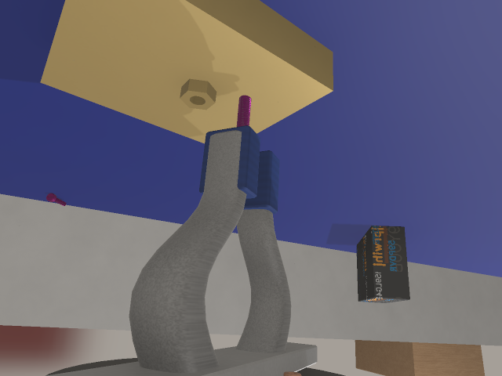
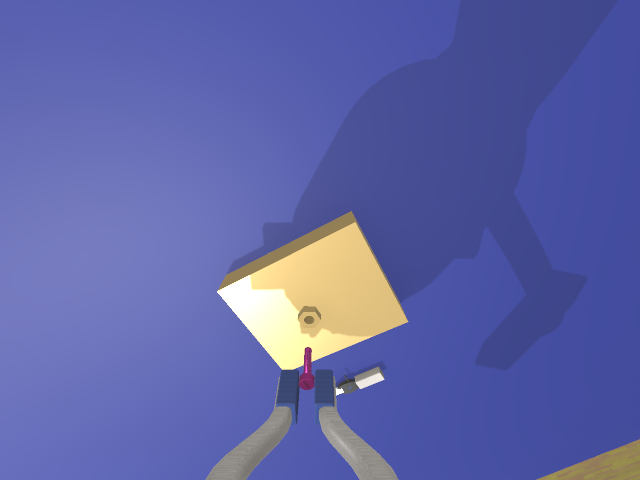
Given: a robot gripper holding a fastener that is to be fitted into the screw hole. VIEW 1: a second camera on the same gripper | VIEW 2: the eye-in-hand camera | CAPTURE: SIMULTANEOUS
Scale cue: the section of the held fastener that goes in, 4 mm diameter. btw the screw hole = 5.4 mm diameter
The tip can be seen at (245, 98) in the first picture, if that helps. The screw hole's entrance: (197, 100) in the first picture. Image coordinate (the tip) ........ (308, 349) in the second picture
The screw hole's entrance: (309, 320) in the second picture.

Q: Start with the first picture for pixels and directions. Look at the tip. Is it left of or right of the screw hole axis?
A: right
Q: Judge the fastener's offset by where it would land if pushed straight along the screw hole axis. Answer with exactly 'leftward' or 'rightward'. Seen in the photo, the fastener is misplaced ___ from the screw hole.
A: rightward
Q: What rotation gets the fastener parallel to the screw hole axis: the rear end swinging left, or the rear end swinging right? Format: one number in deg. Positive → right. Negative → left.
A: 0
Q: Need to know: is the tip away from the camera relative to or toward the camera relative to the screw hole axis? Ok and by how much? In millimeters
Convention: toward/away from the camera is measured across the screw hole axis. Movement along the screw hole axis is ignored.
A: toward, 8.9 mm
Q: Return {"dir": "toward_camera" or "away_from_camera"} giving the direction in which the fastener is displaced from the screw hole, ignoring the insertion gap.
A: {"dir": "toward_camera"}
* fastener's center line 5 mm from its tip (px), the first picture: (244, 112)
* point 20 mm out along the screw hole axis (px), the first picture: (190, 154)
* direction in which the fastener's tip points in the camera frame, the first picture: [0.07, -0.94, 0.33]
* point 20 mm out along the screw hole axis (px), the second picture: (308, 349)
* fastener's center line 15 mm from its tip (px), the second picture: (307, 372)
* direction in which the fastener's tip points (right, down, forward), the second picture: [-0.01, -0.41, 0.91]
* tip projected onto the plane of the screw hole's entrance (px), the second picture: (308, 346)
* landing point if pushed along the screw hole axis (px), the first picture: (245, 92)
